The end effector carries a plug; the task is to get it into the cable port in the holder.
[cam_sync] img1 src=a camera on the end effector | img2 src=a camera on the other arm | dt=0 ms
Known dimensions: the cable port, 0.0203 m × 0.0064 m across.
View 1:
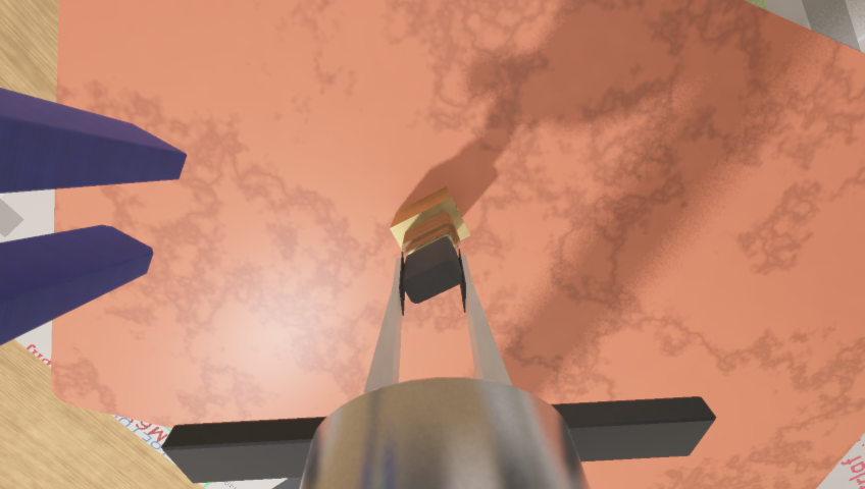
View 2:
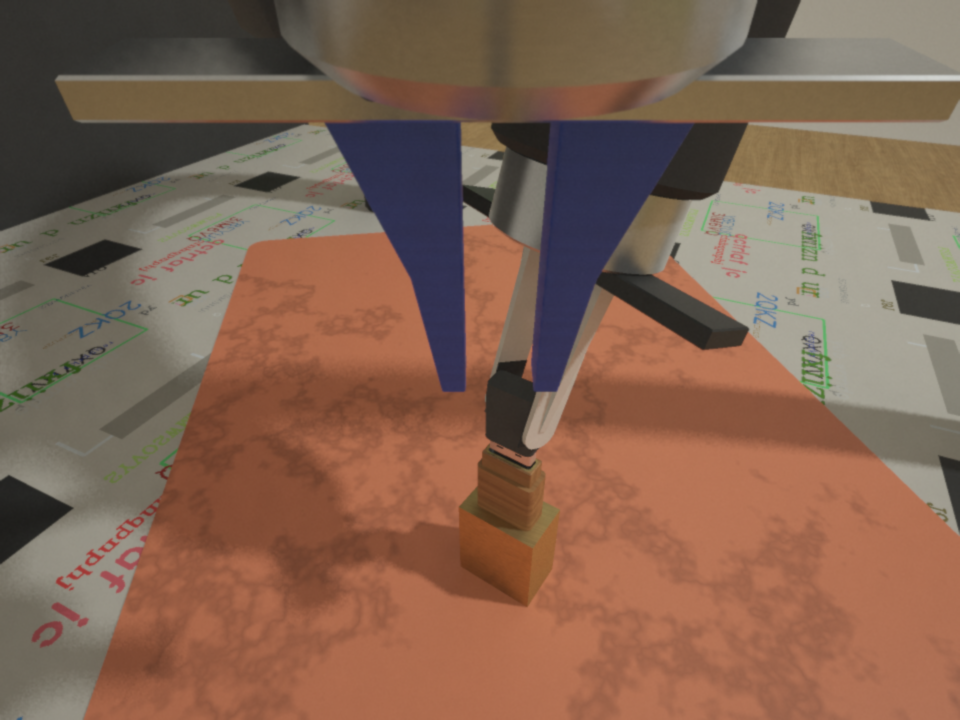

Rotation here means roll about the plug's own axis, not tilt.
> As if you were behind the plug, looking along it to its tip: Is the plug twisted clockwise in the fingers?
no
